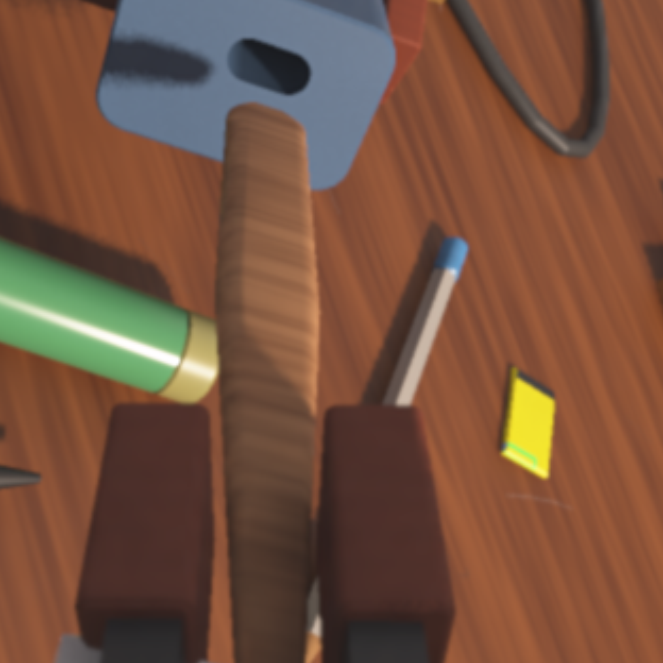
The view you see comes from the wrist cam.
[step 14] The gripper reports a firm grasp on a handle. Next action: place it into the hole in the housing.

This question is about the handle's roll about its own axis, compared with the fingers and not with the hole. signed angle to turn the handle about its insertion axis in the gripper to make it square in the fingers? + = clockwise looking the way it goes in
-19.3°
